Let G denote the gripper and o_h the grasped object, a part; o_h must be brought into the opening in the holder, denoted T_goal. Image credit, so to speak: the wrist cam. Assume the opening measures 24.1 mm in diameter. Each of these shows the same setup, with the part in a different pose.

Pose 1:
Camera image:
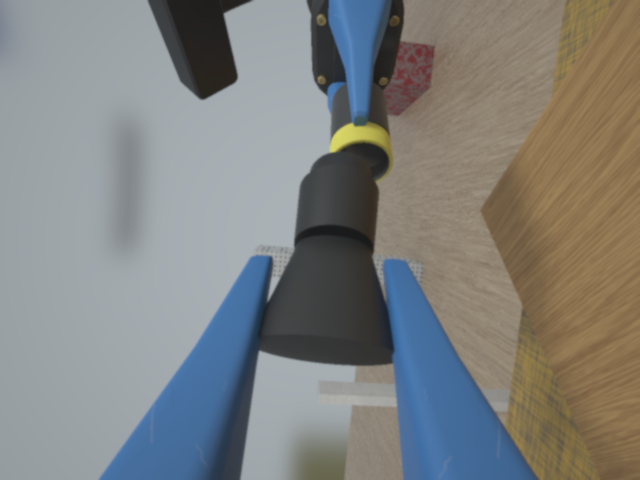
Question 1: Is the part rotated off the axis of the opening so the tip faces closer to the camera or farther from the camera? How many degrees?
1 degree closer
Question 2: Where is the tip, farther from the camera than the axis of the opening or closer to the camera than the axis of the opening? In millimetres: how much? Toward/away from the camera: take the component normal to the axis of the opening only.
10.5 mm closer
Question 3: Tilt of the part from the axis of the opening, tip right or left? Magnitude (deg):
4 degrees right
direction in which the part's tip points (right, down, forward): [0.10, -0.83, 0.55]
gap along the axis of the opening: 15.9 mm

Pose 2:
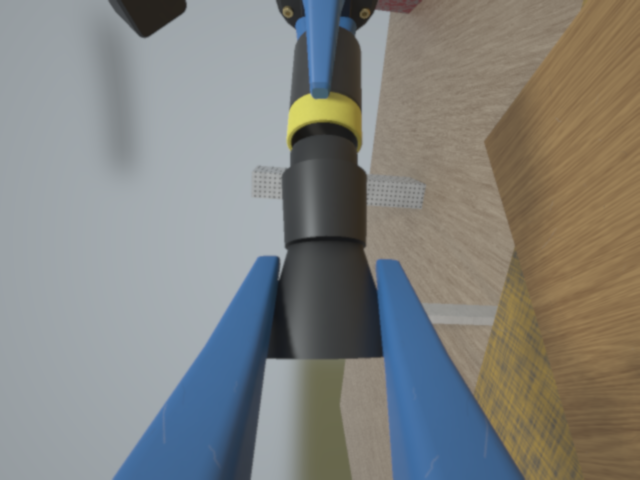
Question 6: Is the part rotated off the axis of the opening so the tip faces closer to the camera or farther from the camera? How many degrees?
6 degrees closer
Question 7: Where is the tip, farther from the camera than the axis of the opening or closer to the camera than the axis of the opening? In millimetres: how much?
2.3 mm closer
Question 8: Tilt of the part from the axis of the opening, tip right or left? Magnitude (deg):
3 degrees left
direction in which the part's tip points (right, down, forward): [-0.01, -0.96, 0.26]
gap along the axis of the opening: 4.9 mm

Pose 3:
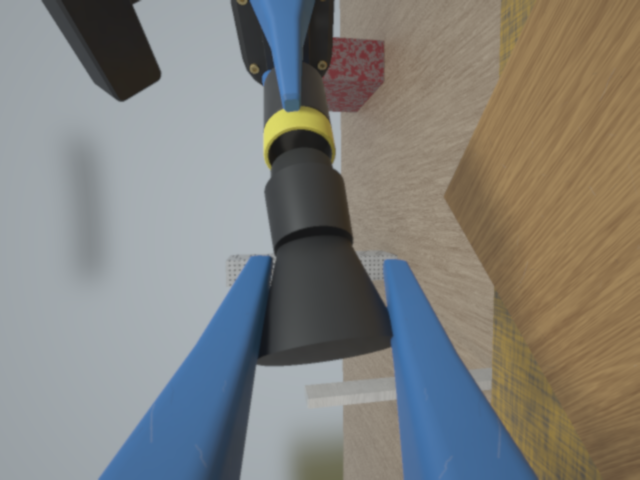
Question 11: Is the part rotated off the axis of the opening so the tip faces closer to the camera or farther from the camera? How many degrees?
5 degrees closer
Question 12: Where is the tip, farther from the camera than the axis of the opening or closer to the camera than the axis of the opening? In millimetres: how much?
2.7 mm farther
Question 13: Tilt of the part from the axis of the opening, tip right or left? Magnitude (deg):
3 degrees left
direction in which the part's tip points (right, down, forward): [-0.15, -0.85, 0.50]
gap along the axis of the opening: 4.3 mm
